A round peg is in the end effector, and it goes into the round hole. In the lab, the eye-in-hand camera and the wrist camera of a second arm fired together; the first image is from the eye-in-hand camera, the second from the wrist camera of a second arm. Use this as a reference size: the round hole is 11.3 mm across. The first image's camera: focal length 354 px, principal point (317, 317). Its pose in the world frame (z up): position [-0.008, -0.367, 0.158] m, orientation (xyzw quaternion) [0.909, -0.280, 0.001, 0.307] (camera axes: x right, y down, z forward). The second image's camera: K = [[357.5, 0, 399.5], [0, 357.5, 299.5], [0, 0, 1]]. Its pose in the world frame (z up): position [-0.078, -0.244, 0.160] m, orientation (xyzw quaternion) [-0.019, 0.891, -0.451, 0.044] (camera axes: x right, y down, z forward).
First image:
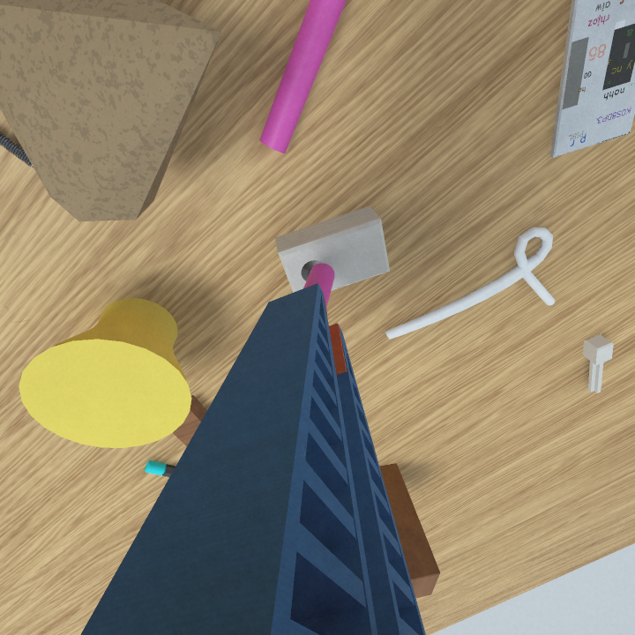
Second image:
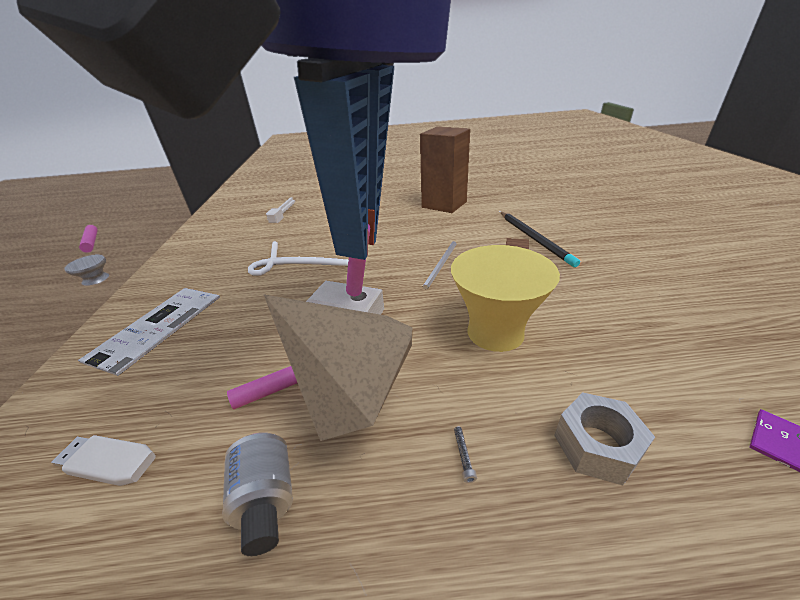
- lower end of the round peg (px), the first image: (322, 274)
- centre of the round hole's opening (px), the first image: (313, 271)
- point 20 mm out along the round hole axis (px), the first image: (322, 294)
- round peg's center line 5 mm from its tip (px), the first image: (320, 279)
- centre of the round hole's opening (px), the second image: (358, 296)
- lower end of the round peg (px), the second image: (353, 290)
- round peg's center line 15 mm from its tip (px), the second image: (355, 275)
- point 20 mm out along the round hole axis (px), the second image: (354, 271)
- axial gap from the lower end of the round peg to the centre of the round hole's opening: 4.0 mm
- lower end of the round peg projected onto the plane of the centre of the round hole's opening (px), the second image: (354, 295)
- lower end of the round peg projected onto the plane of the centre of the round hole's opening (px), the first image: (320, 270)

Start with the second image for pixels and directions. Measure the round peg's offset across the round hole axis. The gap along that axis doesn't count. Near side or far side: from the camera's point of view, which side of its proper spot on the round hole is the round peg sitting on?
Far side

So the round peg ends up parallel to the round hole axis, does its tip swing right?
yes

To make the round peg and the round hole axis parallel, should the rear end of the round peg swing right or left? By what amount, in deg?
10° left

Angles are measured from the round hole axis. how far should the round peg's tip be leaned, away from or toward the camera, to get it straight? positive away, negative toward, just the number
-16°

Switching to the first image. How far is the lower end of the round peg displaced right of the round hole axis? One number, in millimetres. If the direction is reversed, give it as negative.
3.2

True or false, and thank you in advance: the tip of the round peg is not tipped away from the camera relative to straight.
False

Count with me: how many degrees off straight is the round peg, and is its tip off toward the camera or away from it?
10 degrees, away from the camera.
